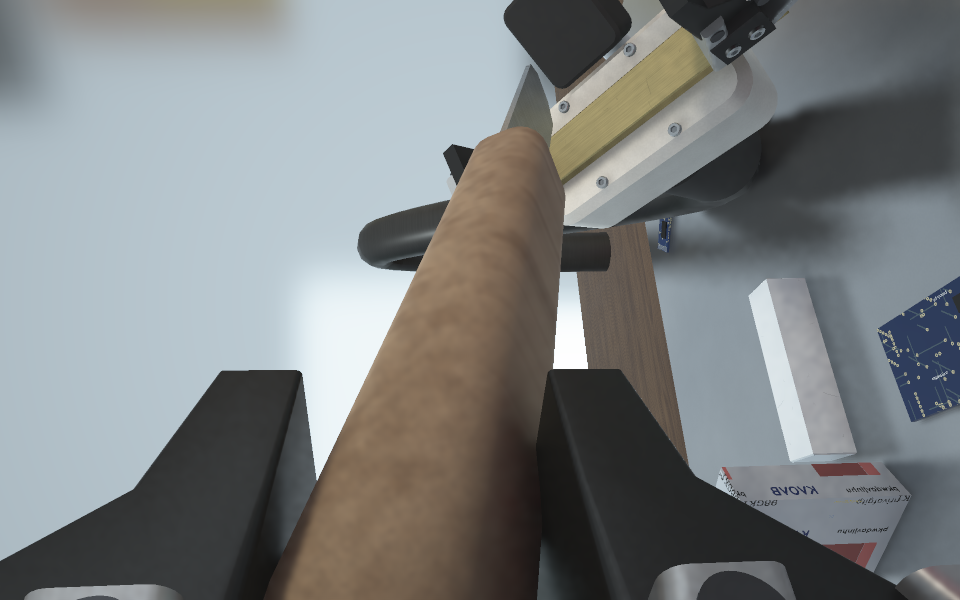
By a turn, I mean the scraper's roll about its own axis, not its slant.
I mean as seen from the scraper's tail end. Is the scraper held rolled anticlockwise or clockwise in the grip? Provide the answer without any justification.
anticlockwise
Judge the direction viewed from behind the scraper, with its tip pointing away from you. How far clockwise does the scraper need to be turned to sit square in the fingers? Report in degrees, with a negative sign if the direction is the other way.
28
